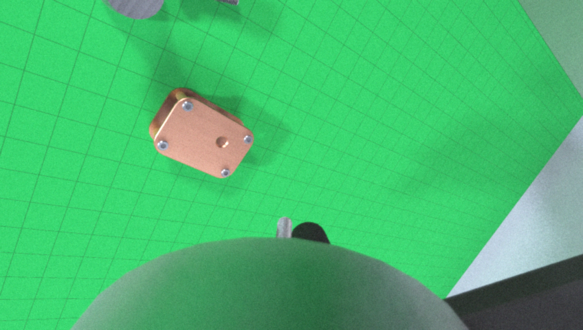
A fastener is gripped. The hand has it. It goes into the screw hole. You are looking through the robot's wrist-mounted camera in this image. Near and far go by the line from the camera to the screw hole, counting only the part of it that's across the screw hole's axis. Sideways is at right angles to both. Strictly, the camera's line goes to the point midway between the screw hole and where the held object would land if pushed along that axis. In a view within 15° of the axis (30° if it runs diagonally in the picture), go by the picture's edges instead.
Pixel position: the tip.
x=284, y=222
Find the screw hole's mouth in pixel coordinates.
x=221, y=141
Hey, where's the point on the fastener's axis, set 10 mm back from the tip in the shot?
x=283, y=236
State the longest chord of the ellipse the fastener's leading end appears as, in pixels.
14 px
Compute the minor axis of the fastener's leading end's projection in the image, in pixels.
12 px
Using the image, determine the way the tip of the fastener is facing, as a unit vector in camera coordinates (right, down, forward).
[0.03, -0.34, 0.94]
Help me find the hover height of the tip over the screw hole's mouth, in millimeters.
79.6 mm
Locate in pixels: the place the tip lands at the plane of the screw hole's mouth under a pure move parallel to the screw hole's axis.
x=223, y=142
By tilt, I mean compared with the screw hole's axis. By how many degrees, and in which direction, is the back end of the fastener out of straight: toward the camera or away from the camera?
25°, toward the camera
